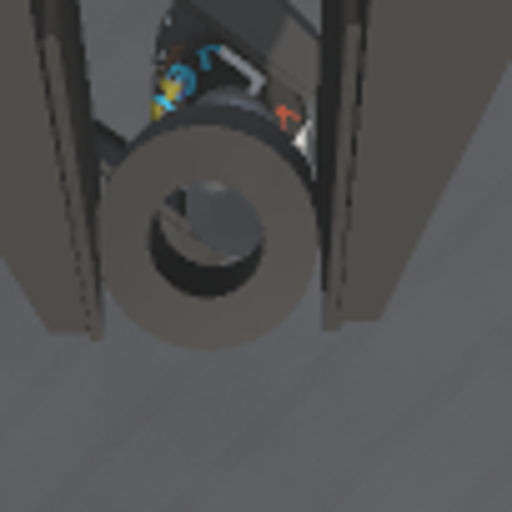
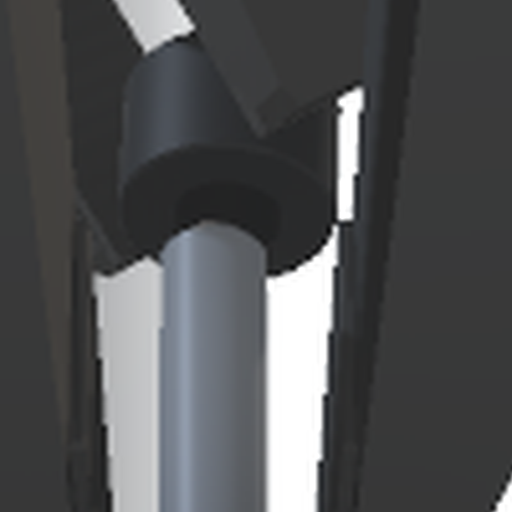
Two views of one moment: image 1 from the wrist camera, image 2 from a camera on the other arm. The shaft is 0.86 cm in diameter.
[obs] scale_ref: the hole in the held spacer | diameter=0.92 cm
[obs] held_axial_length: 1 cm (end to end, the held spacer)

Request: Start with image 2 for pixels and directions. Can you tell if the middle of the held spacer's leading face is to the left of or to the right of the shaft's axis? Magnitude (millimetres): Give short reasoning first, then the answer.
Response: Leading end at (227,219), shaft at (213,240)
Gap along the axis ≈ 0.7 mm
Pushed straight on, it lands at (227,227)
Its miss has a component of 13.5 px to the right
Scale that way ≈ 12.41 px/mm
Offset = 13.5 / 12.41 = 1.1 mm
So: 1.1 mm right

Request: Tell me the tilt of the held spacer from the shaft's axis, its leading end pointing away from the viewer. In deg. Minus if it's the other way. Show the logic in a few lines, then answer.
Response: Leading end at (227,219)
10 mm back along its center line: (232,108)
If it were straight, that would be at (227,112)
The difference has a component of 4.8 px toward the viewer
At about 9.04 px/mm, that's 4.8 / 9.04 = 0.5 mm
Its tail end leans asin(0.5 / 10) = 3° that way, so its leading end points away from the viewer
So: 3

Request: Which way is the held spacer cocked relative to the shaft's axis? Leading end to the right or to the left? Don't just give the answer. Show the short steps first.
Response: Leading end at (227,219)
10 mm back along its center line: (232,108)
If it were straight, that would be at (227,112)
The difference has a component of 5.6 px to the right
At about 12.31 px/mm, that's 5.6 / 12.31 = 0.5 mm
Its tail end leans asin(0.5 / 10) = 3° that way, so its leading end points to the left
So: left

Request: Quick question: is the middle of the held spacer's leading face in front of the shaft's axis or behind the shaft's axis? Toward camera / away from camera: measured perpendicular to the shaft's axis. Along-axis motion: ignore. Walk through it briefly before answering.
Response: Image 2: leading end at (227,219), shaft at (213,240)
Image 1: leading end at (213,211), shaft at (236,210)
Let g be the gap along the axis, d the offset away from image 2's camera, and s the offset to the right in image 2
s ≈ 1.1 mm
In image 2 it looks 1.6 mm out along the axis: 0.79 g - 0.61 d = 1.6
In image 1 it looks -0.1 mm out along the axis: 0.22 g + 0.65 d + 0.73 s = -0.1
Solving: g = 0.8 mm, d = -1.6 mm
So: in front
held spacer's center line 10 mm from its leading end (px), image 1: (206,240)
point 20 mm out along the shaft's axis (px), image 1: (242,269)
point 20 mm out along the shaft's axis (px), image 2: (213,32)
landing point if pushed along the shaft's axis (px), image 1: (213,209)

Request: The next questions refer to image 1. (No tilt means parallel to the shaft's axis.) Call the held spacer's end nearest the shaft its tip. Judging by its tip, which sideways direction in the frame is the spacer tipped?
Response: Right

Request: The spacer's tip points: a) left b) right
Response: b

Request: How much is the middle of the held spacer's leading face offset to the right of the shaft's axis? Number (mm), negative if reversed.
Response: -2.0

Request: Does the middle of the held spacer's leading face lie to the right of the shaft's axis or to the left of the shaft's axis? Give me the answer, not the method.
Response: left
